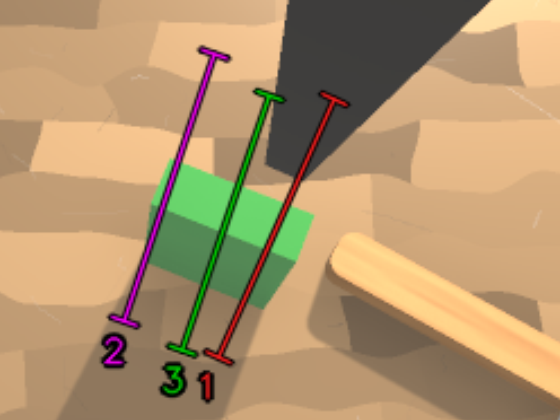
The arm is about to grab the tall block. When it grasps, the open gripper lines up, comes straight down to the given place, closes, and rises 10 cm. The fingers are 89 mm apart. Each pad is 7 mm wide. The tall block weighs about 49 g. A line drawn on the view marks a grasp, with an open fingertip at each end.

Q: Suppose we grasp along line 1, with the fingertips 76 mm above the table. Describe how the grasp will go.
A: The fingers miss it, and close on air.
